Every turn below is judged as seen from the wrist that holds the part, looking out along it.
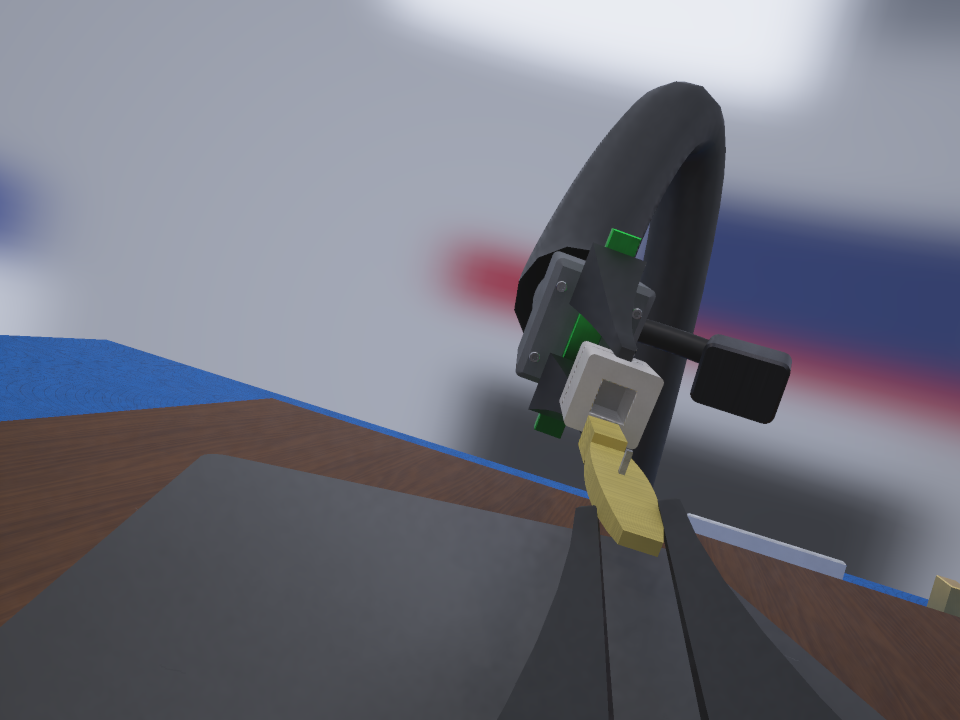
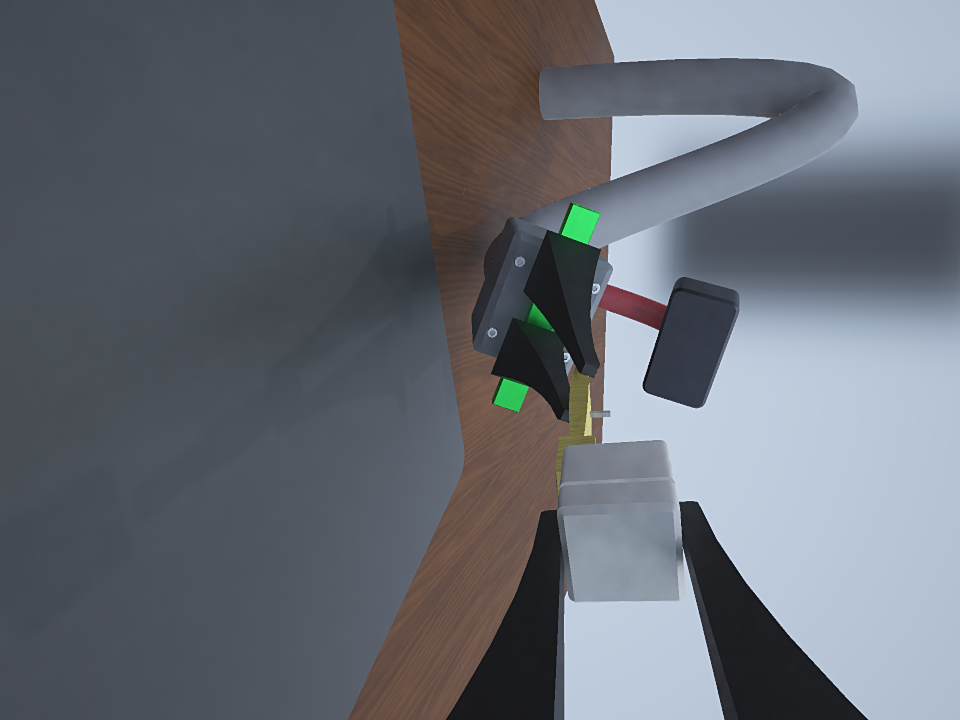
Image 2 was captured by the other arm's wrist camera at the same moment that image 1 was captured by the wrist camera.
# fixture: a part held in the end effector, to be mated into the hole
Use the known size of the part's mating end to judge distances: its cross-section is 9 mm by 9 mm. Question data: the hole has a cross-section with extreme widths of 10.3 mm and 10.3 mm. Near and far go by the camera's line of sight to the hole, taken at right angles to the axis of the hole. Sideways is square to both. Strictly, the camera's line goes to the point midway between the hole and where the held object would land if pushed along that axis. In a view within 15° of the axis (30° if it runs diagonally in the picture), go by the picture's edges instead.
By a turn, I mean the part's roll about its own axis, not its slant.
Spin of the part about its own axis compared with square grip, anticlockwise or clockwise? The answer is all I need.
Clockwise
